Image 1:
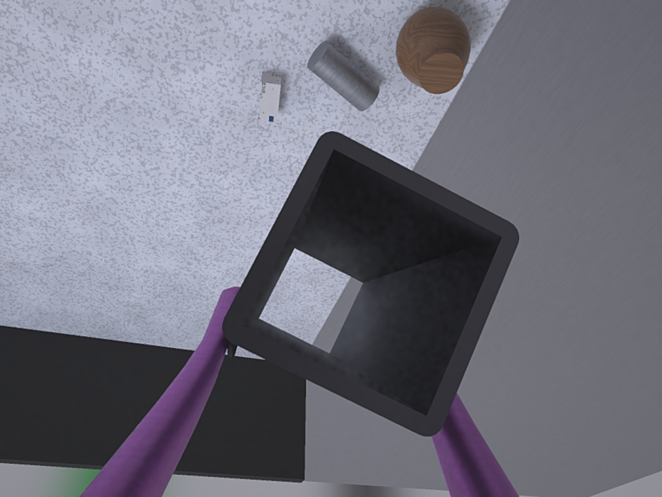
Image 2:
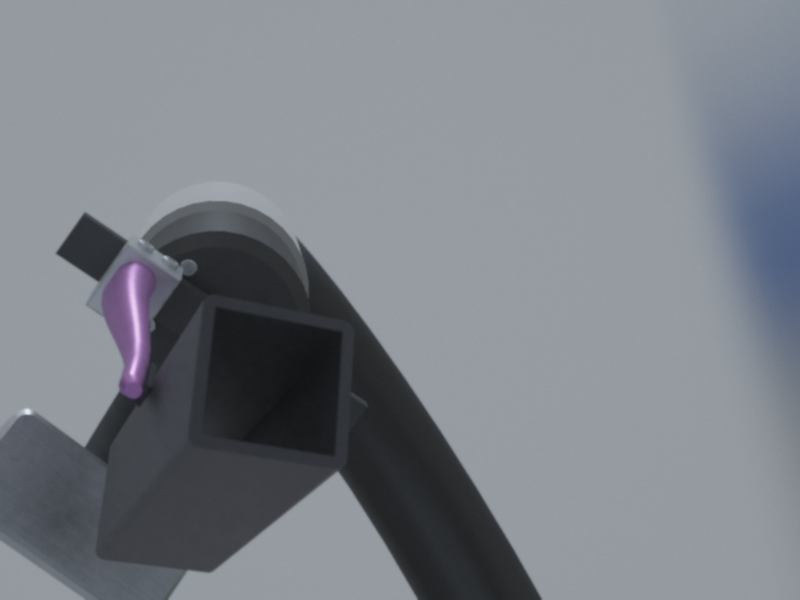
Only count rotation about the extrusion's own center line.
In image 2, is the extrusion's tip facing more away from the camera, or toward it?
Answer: toward
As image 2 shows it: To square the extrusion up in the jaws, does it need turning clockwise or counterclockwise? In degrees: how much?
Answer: 22.2° clockwise
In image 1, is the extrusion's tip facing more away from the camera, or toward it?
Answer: away
